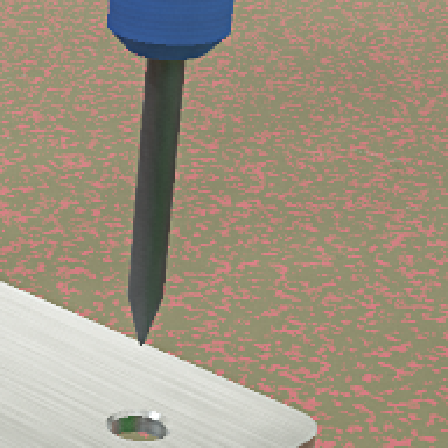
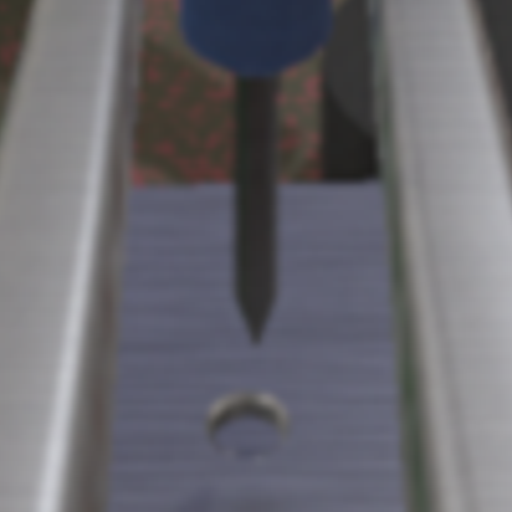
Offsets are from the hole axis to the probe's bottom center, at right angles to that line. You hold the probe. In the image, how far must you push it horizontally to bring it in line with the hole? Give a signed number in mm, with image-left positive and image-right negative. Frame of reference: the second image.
+1 mm
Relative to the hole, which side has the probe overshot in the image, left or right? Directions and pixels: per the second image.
Right
